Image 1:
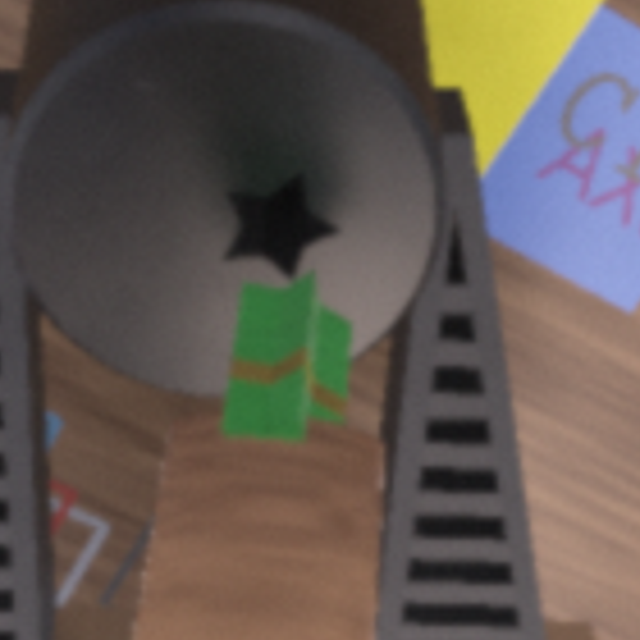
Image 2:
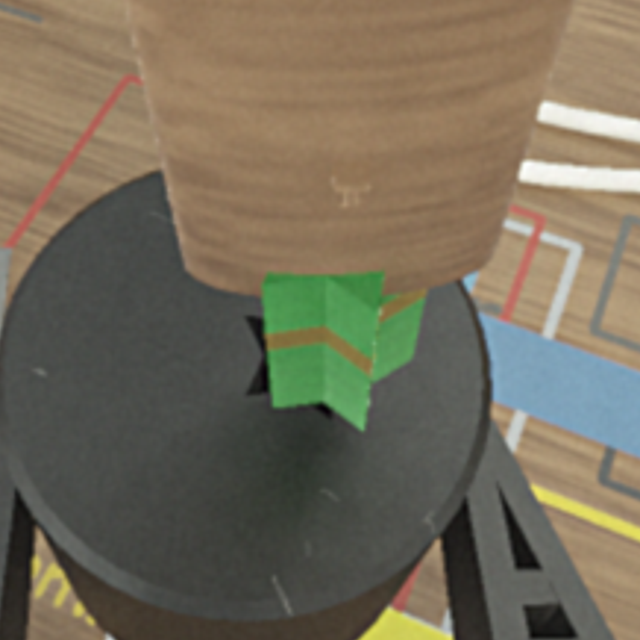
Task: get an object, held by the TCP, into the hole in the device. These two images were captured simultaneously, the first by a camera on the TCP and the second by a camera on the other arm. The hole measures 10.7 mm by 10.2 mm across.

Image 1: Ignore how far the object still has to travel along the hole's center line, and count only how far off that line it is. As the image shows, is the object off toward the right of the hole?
Yes
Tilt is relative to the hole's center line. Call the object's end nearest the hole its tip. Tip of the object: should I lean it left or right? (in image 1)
Left.
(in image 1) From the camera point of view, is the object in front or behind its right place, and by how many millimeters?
Behind, 3.9 mm
